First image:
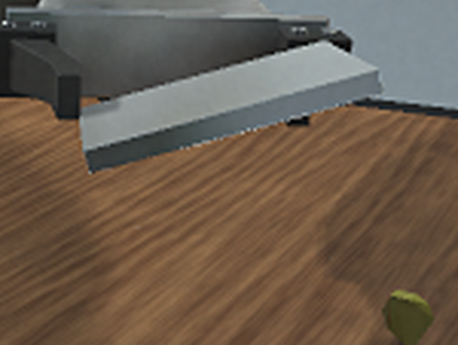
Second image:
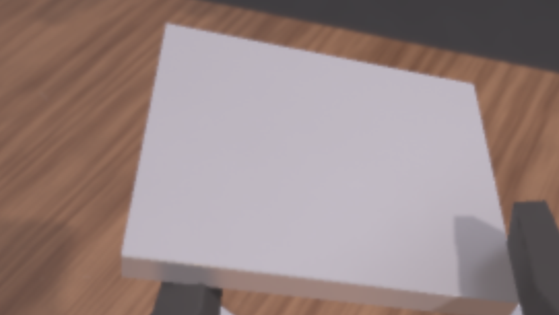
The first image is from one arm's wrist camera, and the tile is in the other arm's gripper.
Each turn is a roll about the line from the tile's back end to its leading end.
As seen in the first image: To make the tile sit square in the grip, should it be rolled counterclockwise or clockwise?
Clockwise
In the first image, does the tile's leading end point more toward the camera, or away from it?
Toward
